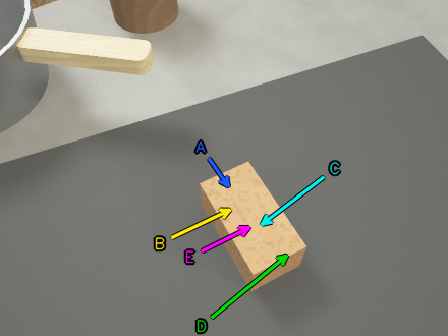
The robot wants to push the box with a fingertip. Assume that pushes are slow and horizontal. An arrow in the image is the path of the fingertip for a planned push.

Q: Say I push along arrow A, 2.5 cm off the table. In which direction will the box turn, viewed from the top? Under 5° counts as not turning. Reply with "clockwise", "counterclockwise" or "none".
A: none
